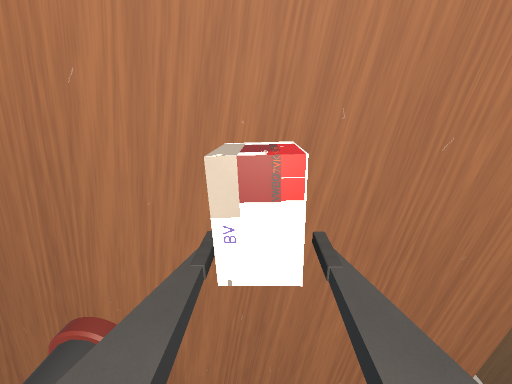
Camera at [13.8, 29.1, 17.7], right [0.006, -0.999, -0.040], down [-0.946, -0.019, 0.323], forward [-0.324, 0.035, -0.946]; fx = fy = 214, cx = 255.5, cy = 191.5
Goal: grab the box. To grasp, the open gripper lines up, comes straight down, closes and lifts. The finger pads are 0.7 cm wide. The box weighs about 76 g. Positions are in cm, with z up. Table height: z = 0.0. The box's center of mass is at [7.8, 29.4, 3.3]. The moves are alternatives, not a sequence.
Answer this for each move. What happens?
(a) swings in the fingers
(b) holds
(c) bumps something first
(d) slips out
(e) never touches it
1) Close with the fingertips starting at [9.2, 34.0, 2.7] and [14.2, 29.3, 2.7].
d
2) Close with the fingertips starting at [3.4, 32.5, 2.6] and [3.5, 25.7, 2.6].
b
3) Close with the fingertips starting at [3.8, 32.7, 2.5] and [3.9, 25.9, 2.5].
b
